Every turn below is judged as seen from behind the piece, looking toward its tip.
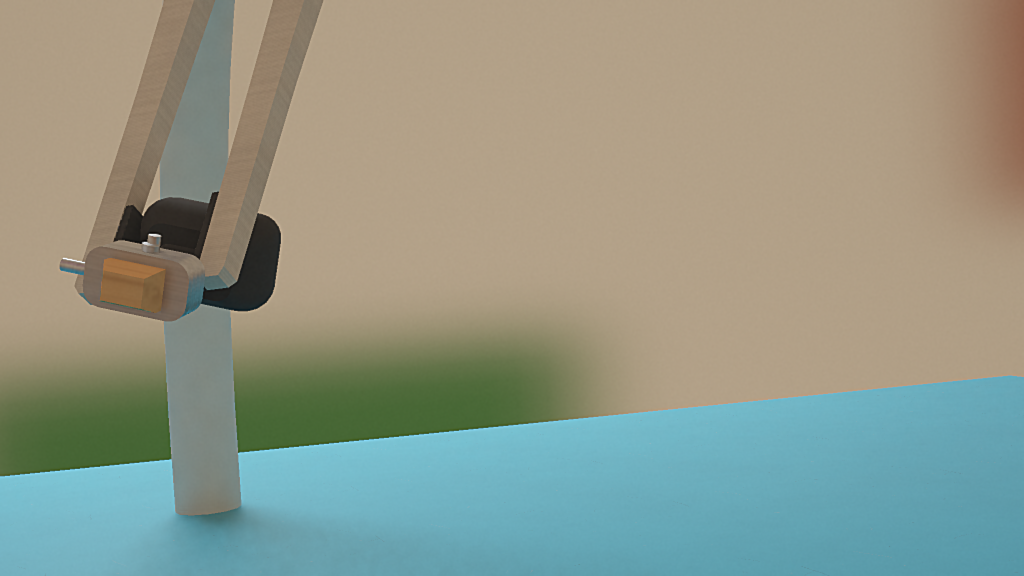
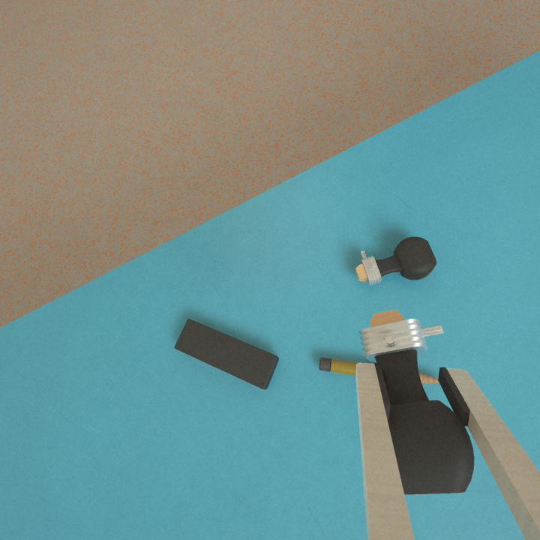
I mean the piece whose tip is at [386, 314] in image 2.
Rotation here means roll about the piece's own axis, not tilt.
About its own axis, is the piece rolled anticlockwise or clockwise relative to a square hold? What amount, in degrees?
20° anticlockwise
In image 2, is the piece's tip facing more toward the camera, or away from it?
Away
